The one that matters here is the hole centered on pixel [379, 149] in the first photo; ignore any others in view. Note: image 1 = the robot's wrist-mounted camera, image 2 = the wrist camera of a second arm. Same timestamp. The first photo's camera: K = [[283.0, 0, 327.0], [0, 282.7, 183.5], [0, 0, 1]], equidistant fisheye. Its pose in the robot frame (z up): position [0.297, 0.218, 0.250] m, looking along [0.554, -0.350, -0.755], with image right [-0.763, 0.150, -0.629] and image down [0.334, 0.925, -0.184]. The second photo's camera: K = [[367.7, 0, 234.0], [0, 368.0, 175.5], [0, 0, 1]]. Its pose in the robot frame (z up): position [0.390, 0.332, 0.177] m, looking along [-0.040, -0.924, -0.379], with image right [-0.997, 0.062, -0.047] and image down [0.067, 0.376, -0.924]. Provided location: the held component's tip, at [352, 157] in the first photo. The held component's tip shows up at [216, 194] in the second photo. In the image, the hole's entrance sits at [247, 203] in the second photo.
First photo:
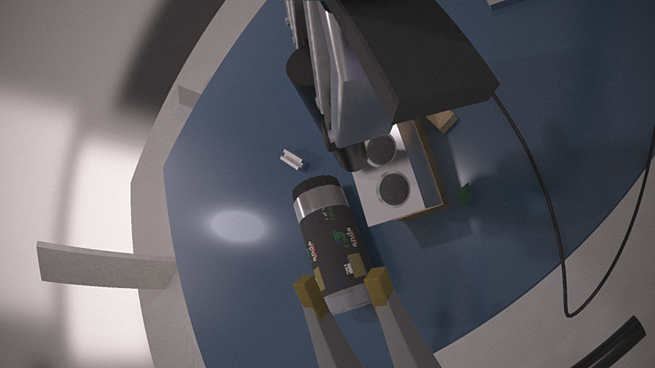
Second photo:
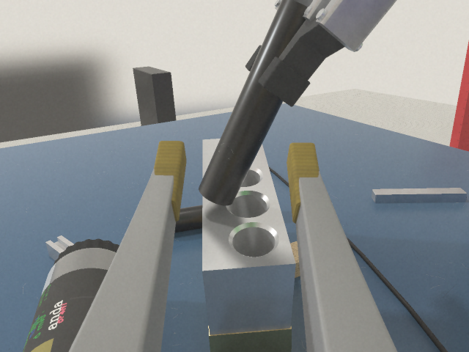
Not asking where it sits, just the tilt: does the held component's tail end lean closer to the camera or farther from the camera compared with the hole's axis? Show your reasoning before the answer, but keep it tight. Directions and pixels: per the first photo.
Tip at [352, 157]
10 mm back along its center line: [350, 153]
If it were straight, that would be at [345, 156]
The difference has a component of 3.7 px closer to the camera
At about 1.18 px/mm, that's 3.7 / 1.18 = 3.1 mm
Its tail end leans asin(3.1 / 10) = 18° that way, so its tip points farther from the camera
=> Closer

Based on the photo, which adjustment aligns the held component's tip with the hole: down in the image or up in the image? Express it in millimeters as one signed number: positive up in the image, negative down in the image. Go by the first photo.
10.5

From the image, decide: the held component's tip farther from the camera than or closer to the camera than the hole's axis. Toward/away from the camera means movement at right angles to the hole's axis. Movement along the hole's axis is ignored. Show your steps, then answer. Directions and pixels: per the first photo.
The first photo: tip at [352, 157], hole at [379, 149]
The second photo: tip at [216, 194], hole at [247, 203]
Let g be the gap along the axis, d the offset away from the first photo's camera, and s the offset downward in the first photo
s ≈ 10.5 mm
In the first photo it looks 17.8 mm out along the axis: 0.45 g + 0.89 d - 0.05 s = 17.8
In the second photo it looks 5.8 mm out along the axis: 0.79 g + 0.28 d - 0.54 s = 5.8
Solving: g = 8.8 mm, d = 16.1 mm
=> Farther

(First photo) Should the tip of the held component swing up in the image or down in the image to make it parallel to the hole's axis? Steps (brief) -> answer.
Tip at [352, 157]
10 mm back along its center line: [350, 153]
If it were straight, that would be at [345, 156]
The difference has a component of 4.5 px up in the image
At about 1.39 px/mm, that's 4.5 / 1.39 = 3.2 mm
Its tail end leans asin(3.2 / 10) = 19° that way, so its tip points down in the image
=> Up
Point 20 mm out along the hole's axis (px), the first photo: [366, 145]
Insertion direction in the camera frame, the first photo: [0.59, 0.00, 0.81]
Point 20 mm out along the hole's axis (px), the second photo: [247, 176]
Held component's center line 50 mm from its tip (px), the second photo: [250, 121]
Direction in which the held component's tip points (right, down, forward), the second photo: [-0.40, 0.83, 0.38]
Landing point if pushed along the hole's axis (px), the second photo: [216, 205]
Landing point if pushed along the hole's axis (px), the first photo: [358, 158]

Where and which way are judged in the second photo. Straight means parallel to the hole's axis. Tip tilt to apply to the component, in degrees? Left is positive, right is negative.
-26°

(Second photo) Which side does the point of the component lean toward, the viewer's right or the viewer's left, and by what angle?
The viewer's left, 26°
